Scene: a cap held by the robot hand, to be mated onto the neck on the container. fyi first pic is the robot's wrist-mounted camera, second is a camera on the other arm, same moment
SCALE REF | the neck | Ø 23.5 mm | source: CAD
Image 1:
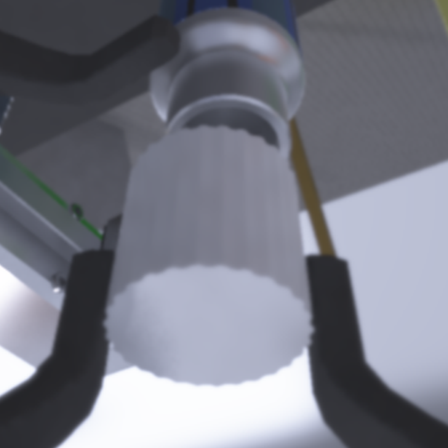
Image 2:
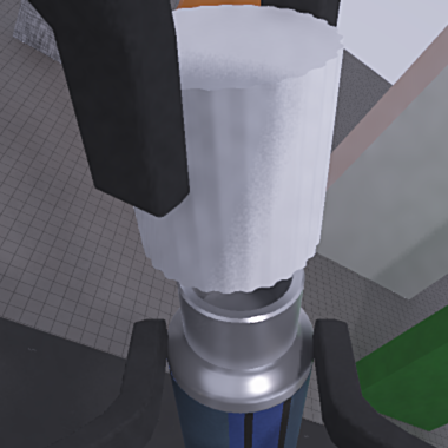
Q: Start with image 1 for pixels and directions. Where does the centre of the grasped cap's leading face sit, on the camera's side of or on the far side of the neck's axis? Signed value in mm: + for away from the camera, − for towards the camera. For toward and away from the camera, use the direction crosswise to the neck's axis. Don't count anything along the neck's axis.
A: -0.1
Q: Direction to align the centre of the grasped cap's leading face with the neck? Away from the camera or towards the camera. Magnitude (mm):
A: 0.1 mm away
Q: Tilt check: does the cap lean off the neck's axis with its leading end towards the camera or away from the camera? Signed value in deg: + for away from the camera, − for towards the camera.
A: 2
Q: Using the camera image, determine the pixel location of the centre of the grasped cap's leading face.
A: [212, 192]
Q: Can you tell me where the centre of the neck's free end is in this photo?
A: [227, 149]
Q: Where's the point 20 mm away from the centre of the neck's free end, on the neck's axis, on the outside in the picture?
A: [227, 230]
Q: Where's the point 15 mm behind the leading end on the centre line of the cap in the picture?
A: [210, 259]
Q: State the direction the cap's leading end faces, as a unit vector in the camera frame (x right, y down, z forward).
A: [0.04, -0.68, 0.74]
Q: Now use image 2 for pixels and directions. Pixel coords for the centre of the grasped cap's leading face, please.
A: [231, 229]
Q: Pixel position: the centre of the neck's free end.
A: [240, 270]
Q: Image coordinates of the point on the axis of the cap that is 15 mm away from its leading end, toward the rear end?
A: [226, 143]
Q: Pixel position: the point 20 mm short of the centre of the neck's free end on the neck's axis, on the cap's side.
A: [240, 176]
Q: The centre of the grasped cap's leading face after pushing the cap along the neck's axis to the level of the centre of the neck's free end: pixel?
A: [232, 279]
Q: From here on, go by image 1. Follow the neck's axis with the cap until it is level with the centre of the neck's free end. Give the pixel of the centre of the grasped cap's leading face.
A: [212, 148]
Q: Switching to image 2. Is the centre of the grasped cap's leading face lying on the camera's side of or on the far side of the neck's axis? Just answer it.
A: camera's side
